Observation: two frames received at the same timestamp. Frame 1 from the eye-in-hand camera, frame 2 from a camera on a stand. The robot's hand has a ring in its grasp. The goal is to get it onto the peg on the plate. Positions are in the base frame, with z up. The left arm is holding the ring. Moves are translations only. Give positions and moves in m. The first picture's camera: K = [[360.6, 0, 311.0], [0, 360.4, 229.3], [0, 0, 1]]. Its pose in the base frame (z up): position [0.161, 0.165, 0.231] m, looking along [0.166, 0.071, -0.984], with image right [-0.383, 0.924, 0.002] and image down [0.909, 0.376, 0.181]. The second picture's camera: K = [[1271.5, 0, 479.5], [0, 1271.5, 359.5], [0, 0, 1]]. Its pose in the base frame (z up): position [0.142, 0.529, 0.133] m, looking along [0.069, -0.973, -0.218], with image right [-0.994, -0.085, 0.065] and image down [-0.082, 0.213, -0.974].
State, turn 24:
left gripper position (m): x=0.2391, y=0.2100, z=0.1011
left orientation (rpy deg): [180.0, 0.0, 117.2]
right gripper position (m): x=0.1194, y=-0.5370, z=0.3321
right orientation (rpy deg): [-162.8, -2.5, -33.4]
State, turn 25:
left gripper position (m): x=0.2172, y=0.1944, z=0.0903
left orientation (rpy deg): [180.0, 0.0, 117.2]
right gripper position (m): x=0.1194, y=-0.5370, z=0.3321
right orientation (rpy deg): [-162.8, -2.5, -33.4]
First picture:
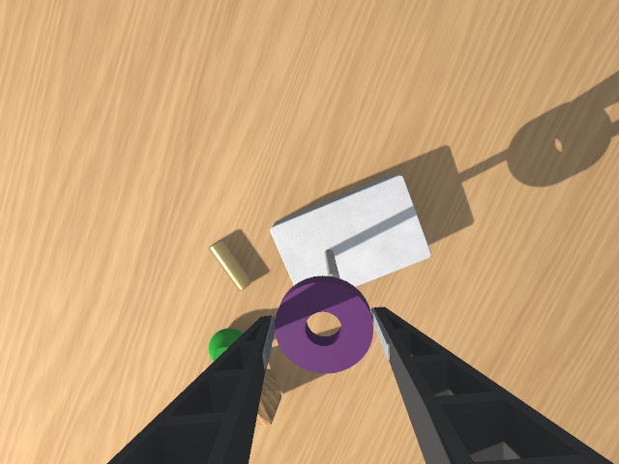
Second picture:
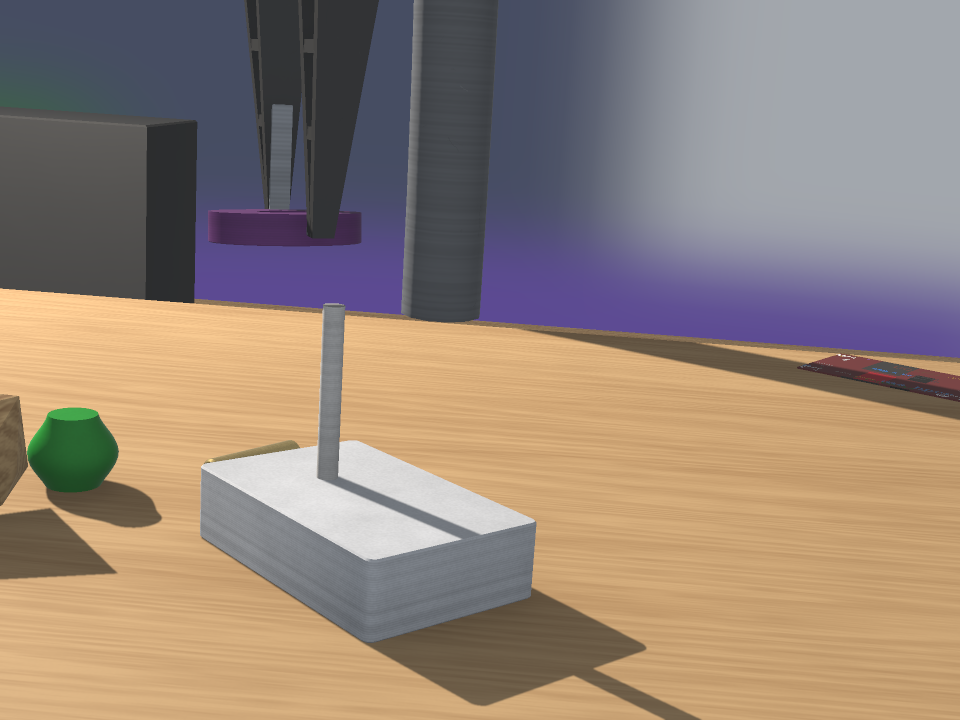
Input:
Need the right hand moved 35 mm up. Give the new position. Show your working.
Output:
Now at x=0.1194, y=-0.5370, z=0.3321
Move by x=0.0000, y=0.0000, z=0.0350
x: 0.1194 + 0.0000 = 0.1194
y: -0.5370 + 0.0000 = -0.5370
z: 0.3321 + 0.0350 = 0.3671
=> x=0.1194, y=-0.5370, z=0.3671
